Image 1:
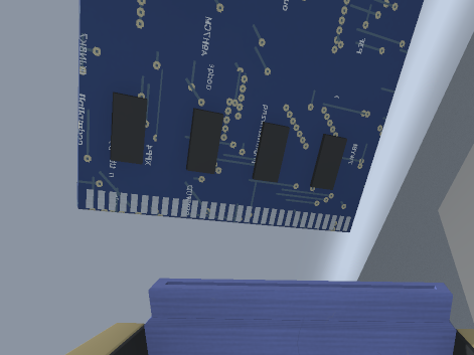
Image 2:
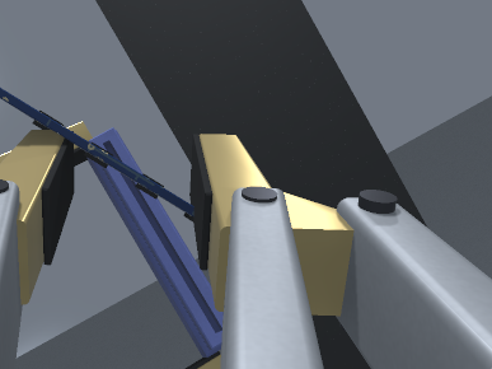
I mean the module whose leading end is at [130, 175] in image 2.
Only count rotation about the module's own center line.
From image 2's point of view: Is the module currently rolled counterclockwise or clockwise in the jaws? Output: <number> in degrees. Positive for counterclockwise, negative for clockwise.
-29.9
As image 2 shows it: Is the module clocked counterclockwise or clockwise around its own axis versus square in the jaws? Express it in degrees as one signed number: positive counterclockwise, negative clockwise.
-29.9
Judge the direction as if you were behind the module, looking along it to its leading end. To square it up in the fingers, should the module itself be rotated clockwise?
No
